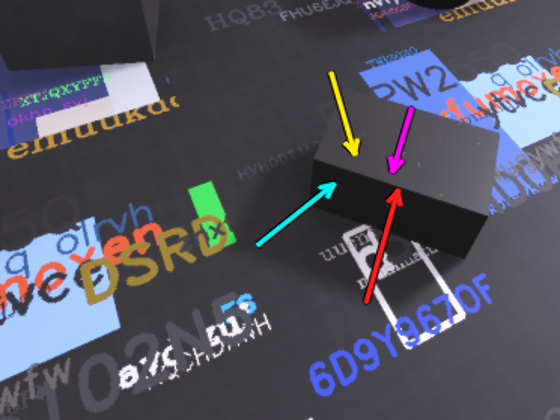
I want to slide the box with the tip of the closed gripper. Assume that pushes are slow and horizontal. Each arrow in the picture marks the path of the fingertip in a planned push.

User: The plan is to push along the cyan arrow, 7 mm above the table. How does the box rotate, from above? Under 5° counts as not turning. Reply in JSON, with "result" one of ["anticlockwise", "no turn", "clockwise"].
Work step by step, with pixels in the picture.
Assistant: The push goes from [258, 244] to [333, 184].
In the picture, it goes mostly right.
The center of mass is at [402, 170]. Projected to the push's height, it's at [397, 185].
The push's line passes above the center of mass.
Pushing right, above the center of mass, turns it clockwise.
Answer: {"result": "clockwise"}
